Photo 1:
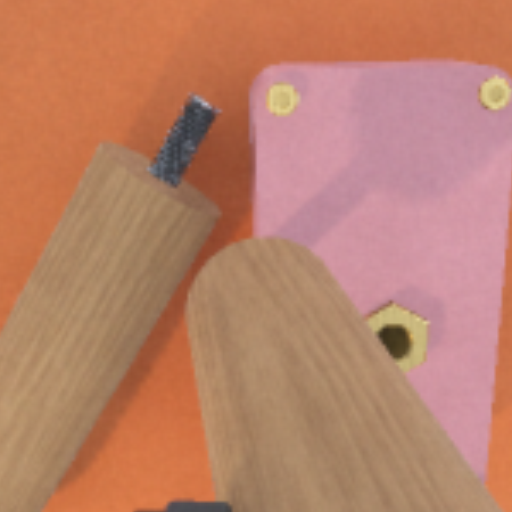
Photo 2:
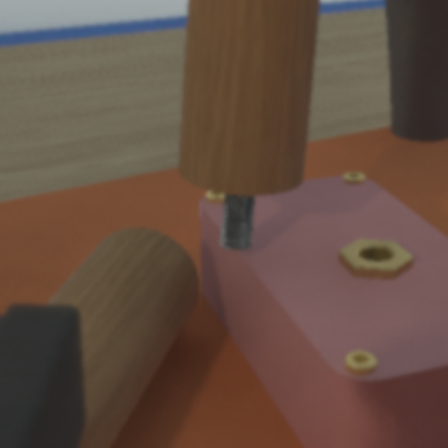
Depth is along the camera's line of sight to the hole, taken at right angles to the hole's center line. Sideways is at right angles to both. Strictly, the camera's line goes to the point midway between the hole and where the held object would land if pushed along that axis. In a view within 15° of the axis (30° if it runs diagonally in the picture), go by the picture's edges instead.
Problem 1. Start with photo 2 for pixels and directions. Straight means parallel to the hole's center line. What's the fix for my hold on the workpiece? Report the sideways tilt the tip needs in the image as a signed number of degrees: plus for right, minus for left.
4°
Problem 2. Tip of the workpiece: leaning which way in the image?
Left
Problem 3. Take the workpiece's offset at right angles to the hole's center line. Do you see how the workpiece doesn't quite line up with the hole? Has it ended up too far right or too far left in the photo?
It's ended up too far left.
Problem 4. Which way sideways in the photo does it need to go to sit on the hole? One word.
right
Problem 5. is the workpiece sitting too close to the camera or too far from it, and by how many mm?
too far from the camera, 1.5 mm
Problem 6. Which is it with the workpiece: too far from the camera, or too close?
Too far from the camera, 1.5 mm.
